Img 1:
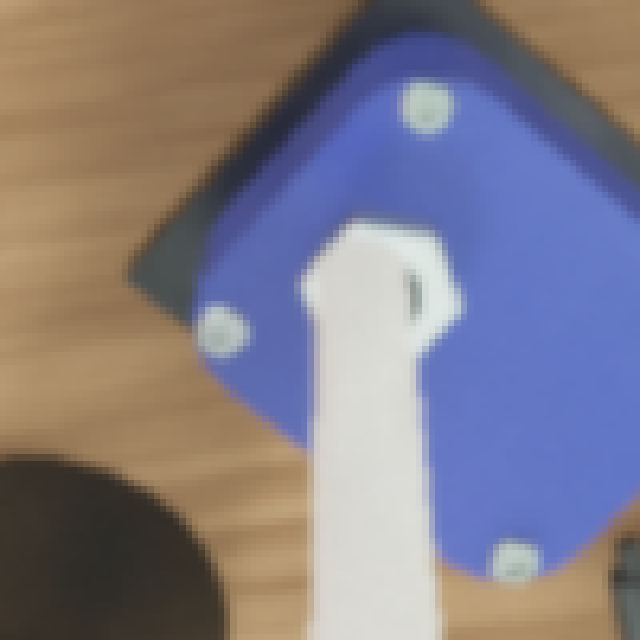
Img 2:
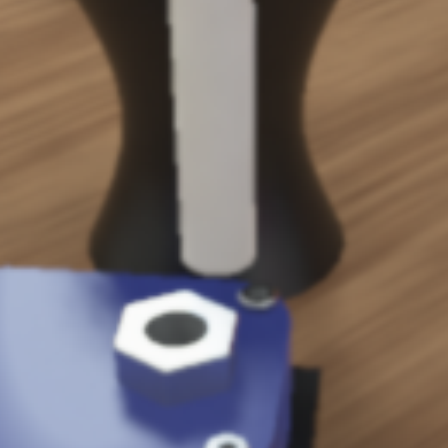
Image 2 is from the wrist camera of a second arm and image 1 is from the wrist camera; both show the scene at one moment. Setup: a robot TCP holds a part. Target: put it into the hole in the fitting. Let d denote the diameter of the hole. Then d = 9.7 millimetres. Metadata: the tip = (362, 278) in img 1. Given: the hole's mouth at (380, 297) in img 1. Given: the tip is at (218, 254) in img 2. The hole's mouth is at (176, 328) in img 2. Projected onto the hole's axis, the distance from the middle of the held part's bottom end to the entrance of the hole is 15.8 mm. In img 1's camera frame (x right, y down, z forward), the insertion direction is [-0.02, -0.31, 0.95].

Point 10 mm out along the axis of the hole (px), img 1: (382, 330)
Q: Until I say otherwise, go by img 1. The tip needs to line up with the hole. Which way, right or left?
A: Right
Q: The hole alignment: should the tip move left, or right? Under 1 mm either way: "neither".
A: Right
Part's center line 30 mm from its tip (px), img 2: (212, 34)
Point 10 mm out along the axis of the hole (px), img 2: (172, 268)
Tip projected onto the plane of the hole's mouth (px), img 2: (221, 352)
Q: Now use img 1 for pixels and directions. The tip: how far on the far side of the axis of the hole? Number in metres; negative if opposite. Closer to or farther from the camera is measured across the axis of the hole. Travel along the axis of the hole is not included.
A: -0.008
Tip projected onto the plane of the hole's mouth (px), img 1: (360, 228)
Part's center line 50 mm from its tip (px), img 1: (369, 485)
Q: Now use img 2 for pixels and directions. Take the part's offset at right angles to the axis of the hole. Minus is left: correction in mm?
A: -6 mm
